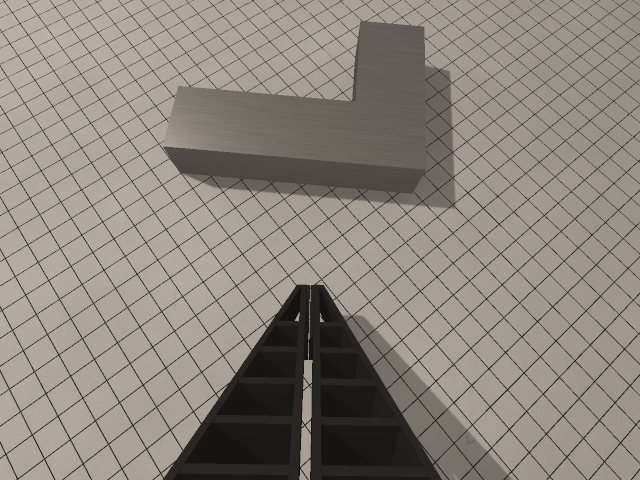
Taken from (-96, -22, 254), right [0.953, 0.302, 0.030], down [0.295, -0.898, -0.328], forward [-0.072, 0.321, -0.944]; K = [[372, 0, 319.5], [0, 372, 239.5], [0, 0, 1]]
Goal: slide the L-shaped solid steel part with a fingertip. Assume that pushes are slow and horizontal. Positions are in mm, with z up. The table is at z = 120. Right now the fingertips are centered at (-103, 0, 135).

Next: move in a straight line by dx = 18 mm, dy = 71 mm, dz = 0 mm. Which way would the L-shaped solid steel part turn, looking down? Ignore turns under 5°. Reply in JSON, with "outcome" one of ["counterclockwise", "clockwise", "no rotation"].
{"outcome": "counterclockwise"}

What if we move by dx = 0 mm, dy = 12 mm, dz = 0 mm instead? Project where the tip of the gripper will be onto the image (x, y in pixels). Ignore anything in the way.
(320, 262)
